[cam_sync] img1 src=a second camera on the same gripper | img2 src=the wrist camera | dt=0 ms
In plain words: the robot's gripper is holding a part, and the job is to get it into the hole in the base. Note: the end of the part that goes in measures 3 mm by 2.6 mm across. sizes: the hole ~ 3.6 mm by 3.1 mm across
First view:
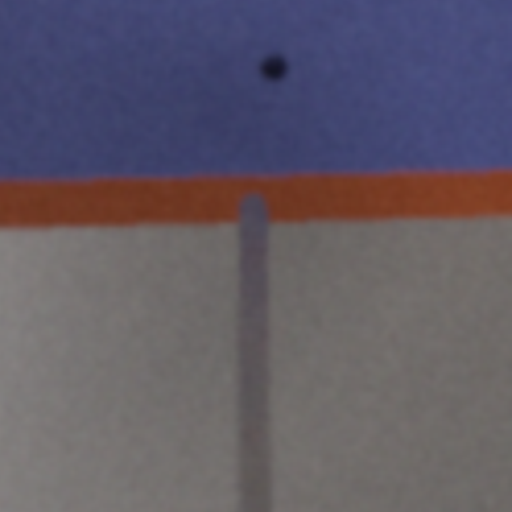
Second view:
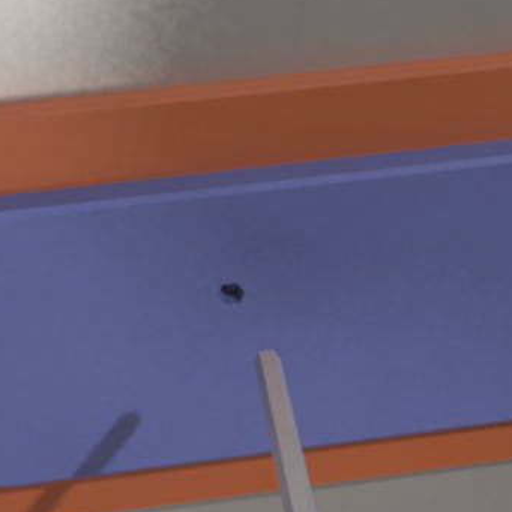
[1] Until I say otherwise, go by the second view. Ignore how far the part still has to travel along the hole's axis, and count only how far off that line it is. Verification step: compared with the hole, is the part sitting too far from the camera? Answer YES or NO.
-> NO

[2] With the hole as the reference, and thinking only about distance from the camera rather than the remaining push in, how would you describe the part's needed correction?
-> Further from the camera

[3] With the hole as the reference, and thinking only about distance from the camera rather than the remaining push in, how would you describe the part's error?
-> Closer to the camera than the target

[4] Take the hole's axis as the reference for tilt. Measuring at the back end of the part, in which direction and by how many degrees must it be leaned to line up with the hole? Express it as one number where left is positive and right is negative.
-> +3.3°

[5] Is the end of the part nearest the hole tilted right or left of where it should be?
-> left

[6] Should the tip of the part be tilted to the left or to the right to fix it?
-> The tip should be tilted to the right.

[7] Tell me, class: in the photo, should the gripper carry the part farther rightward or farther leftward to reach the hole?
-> It should carry it farther leftward.

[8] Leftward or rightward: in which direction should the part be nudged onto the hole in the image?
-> Leftward

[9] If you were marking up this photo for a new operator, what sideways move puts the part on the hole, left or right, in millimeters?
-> Left, 4 mm

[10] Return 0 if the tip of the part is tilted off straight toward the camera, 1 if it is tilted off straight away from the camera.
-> 1

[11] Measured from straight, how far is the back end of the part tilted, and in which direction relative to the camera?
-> 4.4°, toward the camera
